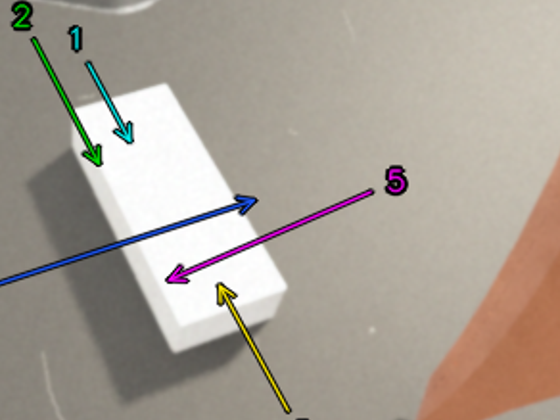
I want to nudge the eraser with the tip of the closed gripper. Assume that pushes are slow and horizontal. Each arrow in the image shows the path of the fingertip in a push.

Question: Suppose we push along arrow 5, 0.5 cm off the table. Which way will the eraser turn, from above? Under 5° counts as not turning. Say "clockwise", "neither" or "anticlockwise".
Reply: clockwise
